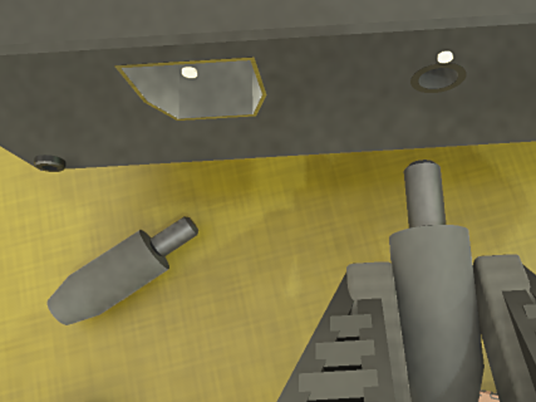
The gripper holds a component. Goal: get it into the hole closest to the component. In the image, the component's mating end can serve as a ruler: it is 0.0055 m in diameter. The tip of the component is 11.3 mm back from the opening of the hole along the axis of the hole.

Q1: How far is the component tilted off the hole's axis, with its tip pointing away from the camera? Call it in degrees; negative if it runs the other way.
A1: 0
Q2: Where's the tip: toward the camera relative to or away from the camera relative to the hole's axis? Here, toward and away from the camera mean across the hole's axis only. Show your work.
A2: Tip at (421,164), hole at (438,78)
Gap along the axis ≈ 11.3 mm
Pushed straight in, it lands at (414,96)
Its miss has a component of 14.6 px away from the camera
Scale that way ≈ 3.32 px/mm
Offset = 14.6 / 3.32 = 4.4 mm
Answer: away
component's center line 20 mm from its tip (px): (434,296)
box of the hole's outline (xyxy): [418, 67, 458, 88]
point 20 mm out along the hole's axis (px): (452,208)
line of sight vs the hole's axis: 60 degrees
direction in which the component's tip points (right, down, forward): [-0.06, -0.97, 0.24]
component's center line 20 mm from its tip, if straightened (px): (434,296)
